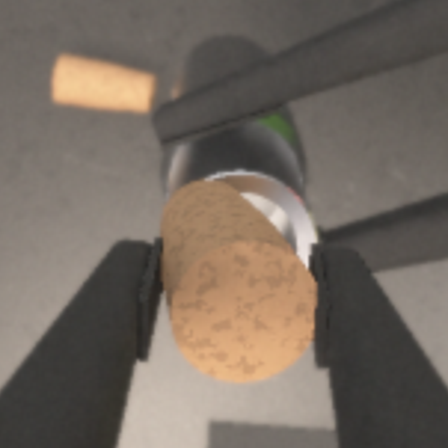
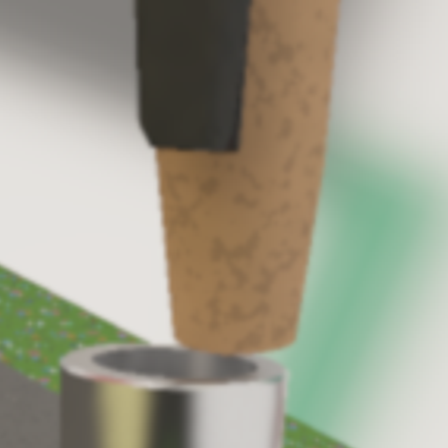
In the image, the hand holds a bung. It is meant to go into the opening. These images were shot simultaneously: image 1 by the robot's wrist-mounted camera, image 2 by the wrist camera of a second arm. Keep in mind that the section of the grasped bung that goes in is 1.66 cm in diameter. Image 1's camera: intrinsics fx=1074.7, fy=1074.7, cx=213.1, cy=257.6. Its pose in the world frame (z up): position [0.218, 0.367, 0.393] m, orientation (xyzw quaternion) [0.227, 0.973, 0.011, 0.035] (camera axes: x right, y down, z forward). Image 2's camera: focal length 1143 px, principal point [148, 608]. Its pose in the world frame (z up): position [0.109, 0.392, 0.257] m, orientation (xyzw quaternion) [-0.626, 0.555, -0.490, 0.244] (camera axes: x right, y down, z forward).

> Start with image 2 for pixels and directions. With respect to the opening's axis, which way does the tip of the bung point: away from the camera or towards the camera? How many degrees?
Away, 7.8 deg
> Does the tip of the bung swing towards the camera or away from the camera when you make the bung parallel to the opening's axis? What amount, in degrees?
Towards, 7.8 deg
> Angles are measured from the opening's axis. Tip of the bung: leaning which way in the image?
Right
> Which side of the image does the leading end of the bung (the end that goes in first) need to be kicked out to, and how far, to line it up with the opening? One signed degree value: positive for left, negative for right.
2.4°
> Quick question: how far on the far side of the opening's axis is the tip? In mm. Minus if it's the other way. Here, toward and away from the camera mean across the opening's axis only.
3.3
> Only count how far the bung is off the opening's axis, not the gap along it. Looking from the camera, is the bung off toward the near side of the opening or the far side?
Far side
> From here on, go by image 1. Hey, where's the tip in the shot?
[205, 223]
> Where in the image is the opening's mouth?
[239, 248]
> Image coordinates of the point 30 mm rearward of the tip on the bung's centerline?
[239, 298]
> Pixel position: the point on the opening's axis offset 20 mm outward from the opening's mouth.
[242, 298]
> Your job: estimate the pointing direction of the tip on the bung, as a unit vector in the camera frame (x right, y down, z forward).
[-0.14, -0.33, 0.93]
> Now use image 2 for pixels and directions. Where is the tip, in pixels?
[234, 335]
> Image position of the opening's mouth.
[174, 362]
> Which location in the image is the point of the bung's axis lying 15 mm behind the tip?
[238, 186]
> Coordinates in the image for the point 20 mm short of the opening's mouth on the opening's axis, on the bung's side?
[185, 156]
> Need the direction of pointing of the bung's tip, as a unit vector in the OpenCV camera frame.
[0.01, 0.87, 0.50]
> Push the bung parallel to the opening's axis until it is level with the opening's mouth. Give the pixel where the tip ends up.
[232, 359]
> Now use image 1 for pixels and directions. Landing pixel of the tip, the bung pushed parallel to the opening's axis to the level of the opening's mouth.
[205, 218]
